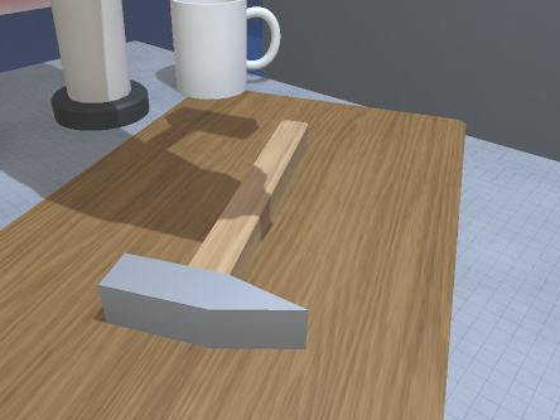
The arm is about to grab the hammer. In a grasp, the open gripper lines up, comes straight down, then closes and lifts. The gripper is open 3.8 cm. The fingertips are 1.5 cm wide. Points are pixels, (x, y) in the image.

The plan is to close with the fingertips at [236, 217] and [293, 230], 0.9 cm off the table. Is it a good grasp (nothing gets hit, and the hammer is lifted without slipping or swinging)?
No
